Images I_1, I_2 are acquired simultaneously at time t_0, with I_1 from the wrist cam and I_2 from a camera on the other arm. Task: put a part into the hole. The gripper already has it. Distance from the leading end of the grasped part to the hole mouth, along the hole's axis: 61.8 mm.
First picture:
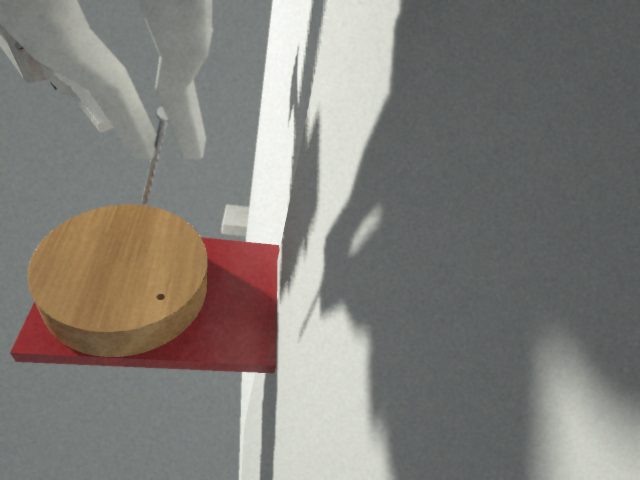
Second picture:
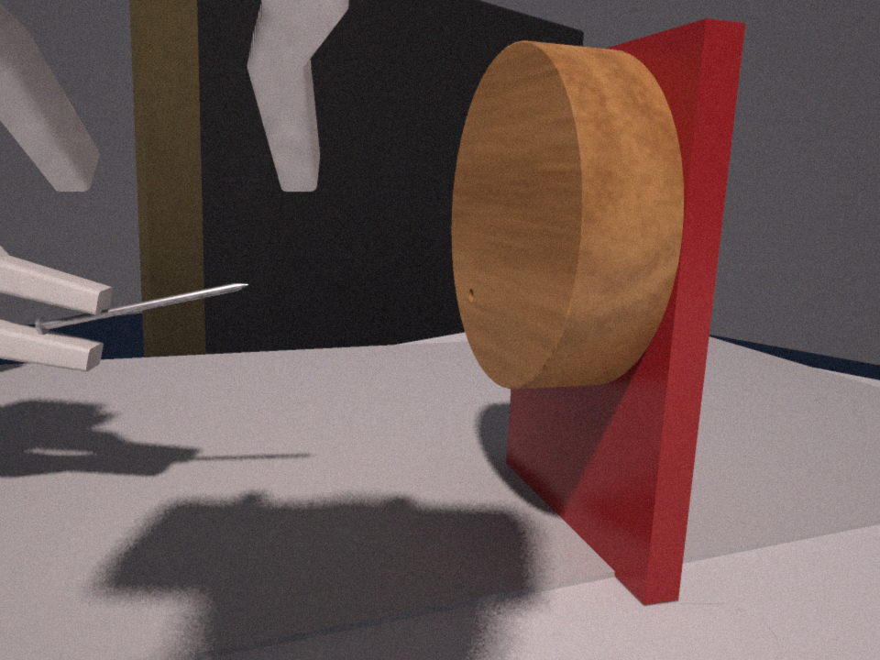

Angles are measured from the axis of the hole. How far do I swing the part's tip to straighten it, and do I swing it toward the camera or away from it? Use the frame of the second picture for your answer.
18.0°, away from the camera
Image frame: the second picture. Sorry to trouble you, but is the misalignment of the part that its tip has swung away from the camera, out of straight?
No
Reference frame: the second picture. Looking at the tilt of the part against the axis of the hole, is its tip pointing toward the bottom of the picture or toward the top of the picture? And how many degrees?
11.1 degrees up
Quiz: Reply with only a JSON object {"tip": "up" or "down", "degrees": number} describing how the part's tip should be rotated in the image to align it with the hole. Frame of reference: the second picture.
{"tip": "down", "degrees": 11.1}
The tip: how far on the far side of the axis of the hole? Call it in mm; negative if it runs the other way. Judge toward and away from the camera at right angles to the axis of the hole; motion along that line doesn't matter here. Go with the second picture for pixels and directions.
-0.9
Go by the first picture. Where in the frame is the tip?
(143, 204)
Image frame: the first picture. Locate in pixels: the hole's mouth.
(160, 296)
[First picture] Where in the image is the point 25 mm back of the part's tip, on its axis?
(151, 170)
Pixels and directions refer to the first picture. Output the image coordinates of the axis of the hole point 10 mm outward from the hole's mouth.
(159, 284)
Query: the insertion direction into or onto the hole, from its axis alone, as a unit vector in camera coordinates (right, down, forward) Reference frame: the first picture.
[-0.20, 0.67, 0.71]
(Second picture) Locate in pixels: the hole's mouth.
(471, 295)
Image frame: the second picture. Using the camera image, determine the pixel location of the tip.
(248, 284)
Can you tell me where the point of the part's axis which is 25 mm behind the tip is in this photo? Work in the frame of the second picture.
(154, 303)
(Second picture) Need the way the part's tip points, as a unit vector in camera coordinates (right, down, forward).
[0.98, -0.20, -0.02]
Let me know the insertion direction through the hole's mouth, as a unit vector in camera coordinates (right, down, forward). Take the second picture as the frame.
[0.96, -0.02, 0.29]
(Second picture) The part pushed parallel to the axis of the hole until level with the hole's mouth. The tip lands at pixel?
(472, 283)
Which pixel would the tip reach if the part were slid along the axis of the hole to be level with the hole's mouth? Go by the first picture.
(153, 295)
